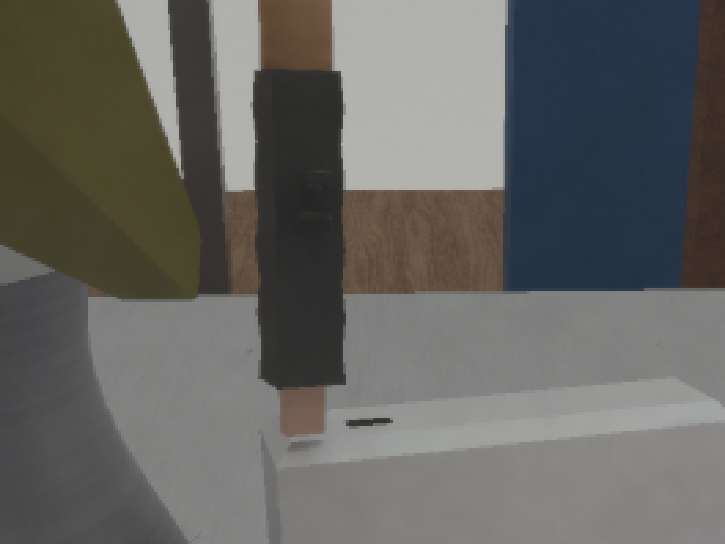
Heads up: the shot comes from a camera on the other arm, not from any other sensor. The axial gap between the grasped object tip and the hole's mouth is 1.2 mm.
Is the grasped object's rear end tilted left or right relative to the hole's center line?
Right

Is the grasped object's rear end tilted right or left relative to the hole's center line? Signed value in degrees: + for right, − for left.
3

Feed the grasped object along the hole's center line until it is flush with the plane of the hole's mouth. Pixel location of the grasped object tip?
(303,444)

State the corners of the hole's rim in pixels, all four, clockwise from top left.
(343,421), (389,416), (394,423), (347,427)

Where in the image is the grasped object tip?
(303,432)

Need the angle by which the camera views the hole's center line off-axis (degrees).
74

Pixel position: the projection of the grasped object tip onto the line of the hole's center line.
(368,410)

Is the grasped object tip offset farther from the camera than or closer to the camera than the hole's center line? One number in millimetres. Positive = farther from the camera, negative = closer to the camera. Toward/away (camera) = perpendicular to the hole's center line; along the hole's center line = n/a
-6.7

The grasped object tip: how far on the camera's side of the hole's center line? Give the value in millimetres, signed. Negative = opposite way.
6.7

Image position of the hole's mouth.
(368,422)

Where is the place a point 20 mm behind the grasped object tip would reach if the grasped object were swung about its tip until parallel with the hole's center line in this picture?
(289,225)

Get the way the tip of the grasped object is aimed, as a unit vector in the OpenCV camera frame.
[-0.02, 0.96, 0.27]

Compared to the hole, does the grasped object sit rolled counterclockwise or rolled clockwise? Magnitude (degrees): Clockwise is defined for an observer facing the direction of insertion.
Unclear from this view: somewhere between 0 degrees and 29 degrees counterclockwise. A closer look or another angle would help.
